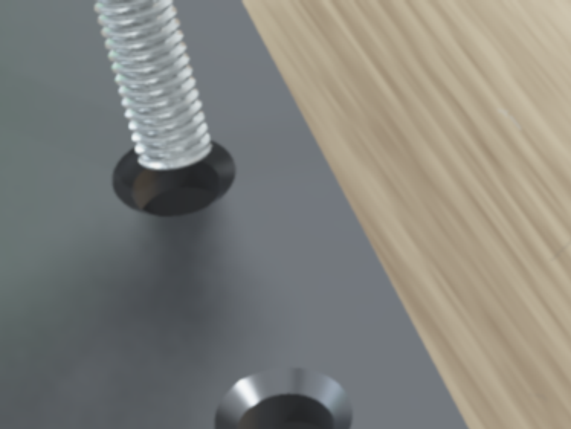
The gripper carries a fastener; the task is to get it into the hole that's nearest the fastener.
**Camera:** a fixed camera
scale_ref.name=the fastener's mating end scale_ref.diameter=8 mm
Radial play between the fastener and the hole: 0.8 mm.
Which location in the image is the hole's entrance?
[173, 174]
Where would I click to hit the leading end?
[176, 155]
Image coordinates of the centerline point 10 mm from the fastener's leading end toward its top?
[151, 65]
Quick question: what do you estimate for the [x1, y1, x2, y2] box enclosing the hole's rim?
[129, 145, 218, 204]
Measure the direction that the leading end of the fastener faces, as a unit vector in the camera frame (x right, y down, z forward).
[0.14, 0.80, 0.58]
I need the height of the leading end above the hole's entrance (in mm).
1 mm
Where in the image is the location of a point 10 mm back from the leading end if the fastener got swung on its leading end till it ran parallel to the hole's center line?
[160, 79]
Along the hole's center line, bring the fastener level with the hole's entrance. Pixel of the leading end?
[178, 164]
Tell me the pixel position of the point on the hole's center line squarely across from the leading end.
[172, 165]
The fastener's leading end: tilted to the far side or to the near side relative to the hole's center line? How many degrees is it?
near side, 18°
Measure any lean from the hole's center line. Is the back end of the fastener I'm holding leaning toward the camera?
No.
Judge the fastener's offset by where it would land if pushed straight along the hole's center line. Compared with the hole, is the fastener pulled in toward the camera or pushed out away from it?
Pushed out
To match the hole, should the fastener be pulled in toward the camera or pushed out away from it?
Pulled in
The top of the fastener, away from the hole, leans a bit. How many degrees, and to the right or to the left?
4° to the left
